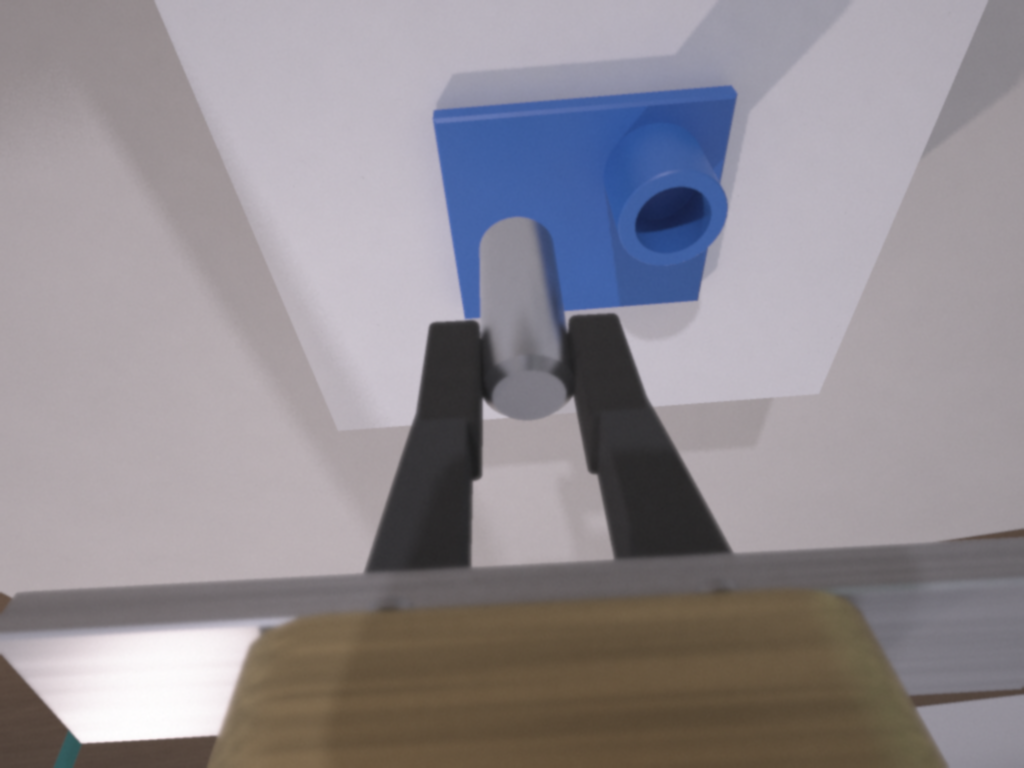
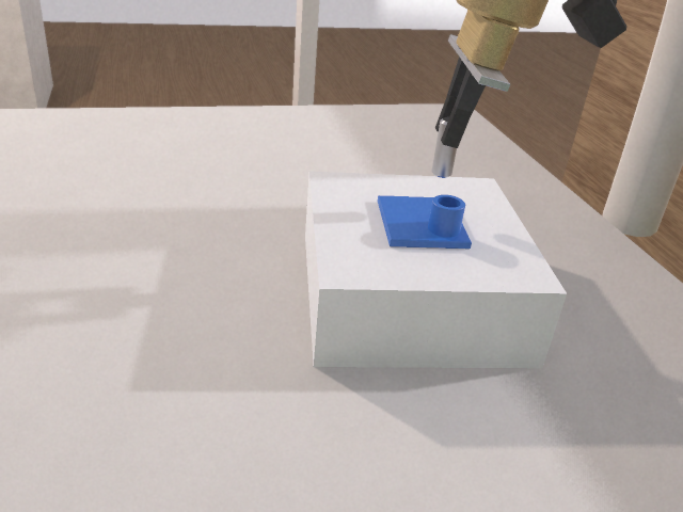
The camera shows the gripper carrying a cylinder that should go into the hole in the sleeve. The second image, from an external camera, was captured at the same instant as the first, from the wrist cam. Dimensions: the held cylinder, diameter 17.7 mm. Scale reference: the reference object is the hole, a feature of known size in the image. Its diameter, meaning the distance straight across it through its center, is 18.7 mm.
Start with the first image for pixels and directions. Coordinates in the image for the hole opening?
(672, 221)
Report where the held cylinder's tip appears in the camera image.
(516, 245)
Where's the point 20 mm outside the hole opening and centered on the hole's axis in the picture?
(692, 270)
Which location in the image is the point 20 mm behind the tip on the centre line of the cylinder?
(520, 297)
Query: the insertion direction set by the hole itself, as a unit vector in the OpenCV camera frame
[-0.05, -0.72, 0.69]
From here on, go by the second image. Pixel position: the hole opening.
(449, 202)
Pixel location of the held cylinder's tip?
(441, 174)
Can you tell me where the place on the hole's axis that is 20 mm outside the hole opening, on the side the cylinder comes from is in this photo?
(453, 179)
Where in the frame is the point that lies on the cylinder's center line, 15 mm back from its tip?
(444, 158)
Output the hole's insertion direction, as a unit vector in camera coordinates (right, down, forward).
[-0.08, 0.85, 0.53]
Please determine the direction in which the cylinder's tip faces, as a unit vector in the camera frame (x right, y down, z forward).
[-0.08, 0.85, 0.53]
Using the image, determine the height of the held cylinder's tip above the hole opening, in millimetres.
6
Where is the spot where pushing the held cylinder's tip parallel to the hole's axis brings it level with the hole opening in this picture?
(440, 180)
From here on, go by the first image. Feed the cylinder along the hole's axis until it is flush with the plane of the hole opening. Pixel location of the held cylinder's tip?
(515, 230)
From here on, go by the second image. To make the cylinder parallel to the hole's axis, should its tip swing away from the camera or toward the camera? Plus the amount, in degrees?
0 degrees
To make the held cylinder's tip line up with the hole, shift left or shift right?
Right
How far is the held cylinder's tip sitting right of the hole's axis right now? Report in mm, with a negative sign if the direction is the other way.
-10
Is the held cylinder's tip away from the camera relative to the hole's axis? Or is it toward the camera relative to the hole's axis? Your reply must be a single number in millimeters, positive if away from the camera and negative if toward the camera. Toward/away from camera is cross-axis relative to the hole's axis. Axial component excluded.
37
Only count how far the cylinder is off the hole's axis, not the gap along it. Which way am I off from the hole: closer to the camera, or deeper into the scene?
Deeper into the scene.
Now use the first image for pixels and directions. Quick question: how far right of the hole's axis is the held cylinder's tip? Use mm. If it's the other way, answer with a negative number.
-38
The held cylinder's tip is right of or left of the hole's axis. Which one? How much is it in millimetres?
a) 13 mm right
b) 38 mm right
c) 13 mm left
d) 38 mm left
d
